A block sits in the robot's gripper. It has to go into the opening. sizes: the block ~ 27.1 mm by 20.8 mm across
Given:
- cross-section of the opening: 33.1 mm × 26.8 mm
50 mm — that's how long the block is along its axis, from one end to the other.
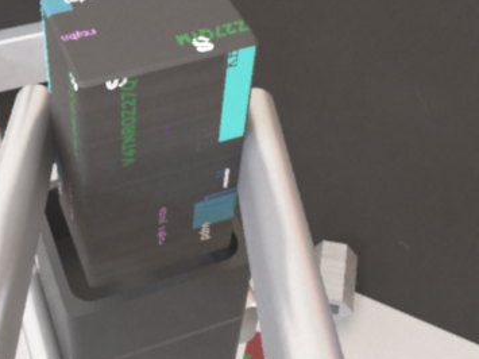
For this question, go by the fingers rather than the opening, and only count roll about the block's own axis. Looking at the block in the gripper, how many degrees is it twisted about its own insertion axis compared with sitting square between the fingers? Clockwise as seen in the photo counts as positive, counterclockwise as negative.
-21°
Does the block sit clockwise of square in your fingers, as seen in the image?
No
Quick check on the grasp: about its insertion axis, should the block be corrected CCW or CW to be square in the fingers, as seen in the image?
CW
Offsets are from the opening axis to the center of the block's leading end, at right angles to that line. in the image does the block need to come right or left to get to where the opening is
left
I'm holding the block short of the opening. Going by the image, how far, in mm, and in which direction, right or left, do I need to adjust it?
1 mm, left
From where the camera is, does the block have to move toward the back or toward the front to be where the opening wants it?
back
